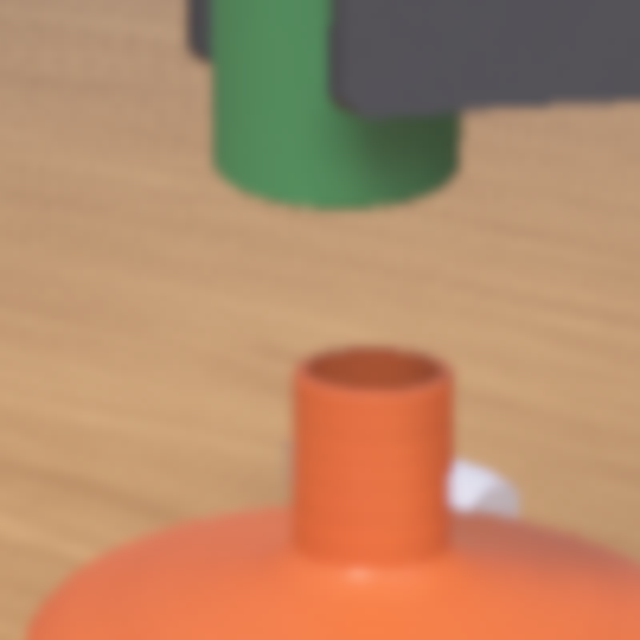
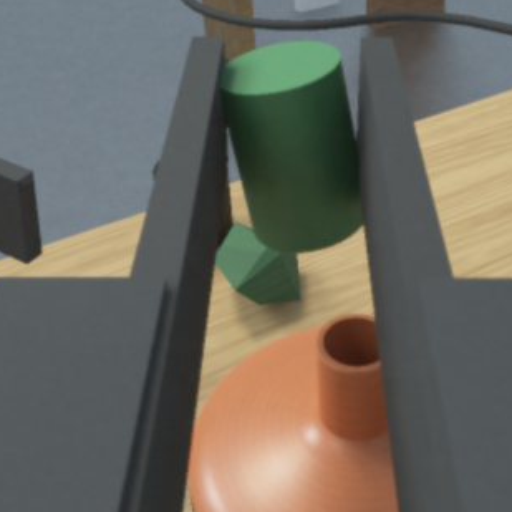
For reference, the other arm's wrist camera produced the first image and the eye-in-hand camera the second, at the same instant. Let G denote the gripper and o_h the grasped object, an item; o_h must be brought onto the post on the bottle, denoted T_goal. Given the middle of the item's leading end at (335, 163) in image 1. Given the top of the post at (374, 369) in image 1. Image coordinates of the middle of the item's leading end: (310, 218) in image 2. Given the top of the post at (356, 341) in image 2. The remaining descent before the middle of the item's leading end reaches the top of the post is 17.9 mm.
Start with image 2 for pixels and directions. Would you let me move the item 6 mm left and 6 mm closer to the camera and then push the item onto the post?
No. That move goes the wrong way. Tilt the item's back end 9 degrees right and 3 degrees closer to the camera, pivoting on its lower end. Move the item 6 mm right and 6 mm closer to the camera. Then push it straight on.
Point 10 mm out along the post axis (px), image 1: (377, 241)
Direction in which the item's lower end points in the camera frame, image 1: [-0.06, 0.77, 0.63]
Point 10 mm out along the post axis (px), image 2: (355, 288)
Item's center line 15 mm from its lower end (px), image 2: (291, 129)
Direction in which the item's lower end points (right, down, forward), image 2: [0.19, 0.91, 0.37]
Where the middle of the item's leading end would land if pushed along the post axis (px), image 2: (314, 312)
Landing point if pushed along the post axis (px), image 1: (331, 404)
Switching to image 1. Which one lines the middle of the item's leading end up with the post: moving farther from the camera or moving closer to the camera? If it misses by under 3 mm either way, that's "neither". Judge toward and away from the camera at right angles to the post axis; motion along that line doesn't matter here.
Farther
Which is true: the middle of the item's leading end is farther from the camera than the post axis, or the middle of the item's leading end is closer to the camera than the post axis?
Closer
